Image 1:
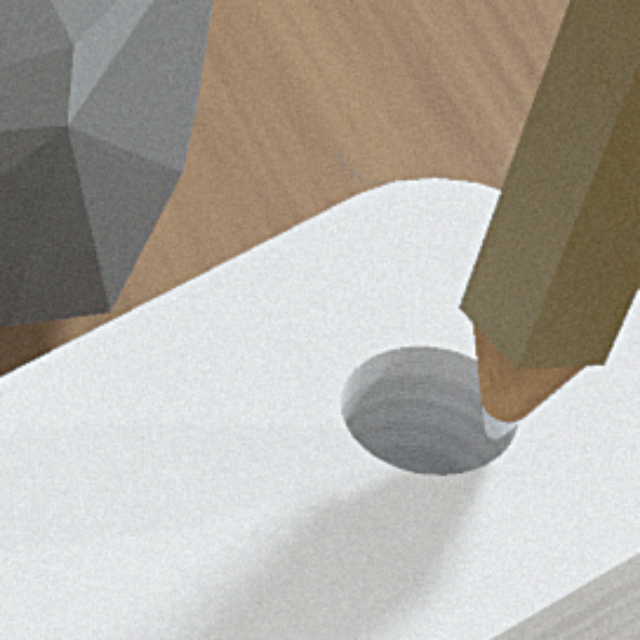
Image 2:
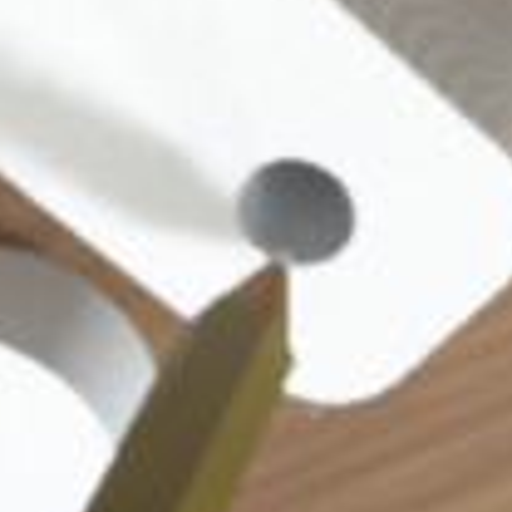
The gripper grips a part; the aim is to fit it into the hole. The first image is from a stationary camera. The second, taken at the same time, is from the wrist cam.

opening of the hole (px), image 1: (429, 409)
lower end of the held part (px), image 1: (494, 432)
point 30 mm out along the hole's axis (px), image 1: (504, 55)
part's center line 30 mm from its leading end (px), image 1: (616, 131)
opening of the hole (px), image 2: (296, 213)
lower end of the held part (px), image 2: (285, 254)
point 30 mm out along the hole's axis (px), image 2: (232, 399)
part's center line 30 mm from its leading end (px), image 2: (180, 461)
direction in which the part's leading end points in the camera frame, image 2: [0.22, -0.69, 0.69]
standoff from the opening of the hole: 0.0002 m
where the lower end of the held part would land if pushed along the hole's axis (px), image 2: (285, 253)
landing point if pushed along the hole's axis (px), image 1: (493, 434)
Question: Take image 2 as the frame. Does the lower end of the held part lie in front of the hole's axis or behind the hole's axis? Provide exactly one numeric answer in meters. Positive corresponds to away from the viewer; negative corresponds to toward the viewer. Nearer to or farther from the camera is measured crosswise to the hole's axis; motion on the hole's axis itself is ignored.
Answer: 0.0044
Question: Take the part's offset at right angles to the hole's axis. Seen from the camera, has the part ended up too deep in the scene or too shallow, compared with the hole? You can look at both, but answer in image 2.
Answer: Too deep
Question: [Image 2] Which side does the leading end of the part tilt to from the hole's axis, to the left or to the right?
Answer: right
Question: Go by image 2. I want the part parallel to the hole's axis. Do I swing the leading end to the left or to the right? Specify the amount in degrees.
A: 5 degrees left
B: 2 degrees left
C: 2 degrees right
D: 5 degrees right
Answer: A
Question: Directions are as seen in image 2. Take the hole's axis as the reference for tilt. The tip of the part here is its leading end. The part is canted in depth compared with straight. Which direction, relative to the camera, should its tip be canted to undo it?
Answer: Away from the camera
